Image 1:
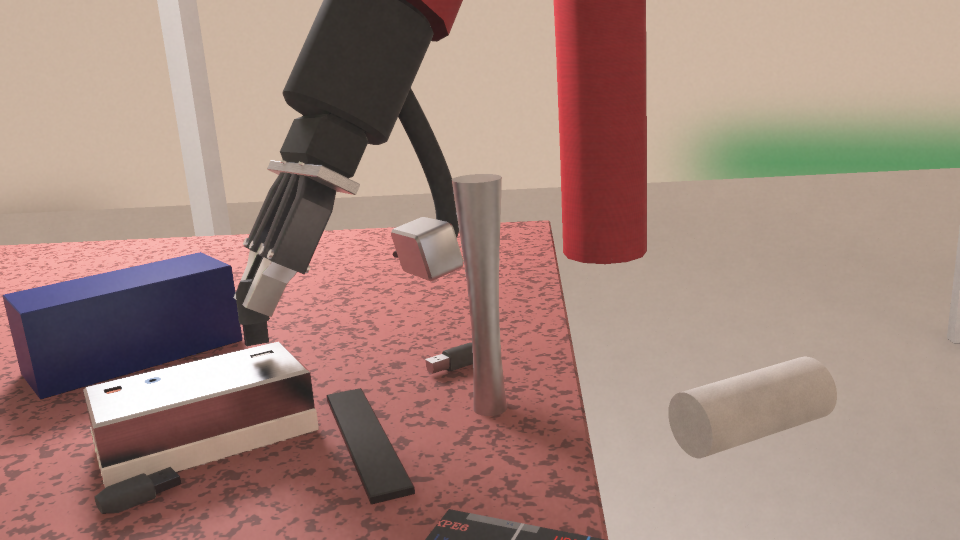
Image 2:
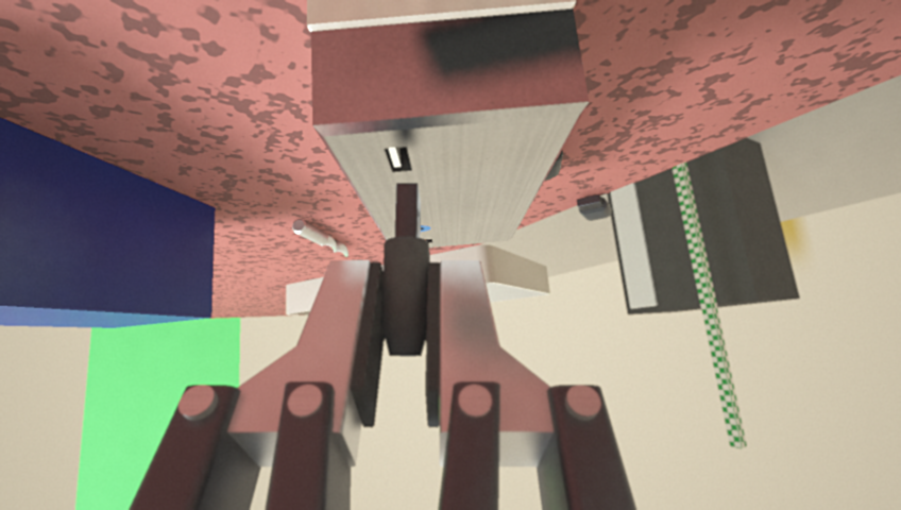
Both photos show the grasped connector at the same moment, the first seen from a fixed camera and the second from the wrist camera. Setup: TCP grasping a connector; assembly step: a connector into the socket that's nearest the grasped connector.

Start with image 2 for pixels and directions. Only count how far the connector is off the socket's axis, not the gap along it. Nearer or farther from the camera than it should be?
farther
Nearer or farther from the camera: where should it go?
nearer
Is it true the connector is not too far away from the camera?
No
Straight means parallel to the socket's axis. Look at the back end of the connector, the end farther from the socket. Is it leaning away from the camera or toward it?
Toward it
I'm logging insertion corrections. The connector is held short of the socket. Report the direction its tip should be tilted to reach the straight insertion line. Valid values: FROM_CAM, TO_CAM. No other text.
TO_CAM
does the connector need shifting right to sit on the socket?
no
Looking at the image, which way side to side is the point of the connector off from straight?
Right
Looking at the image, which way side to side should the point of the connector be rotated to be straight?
Left
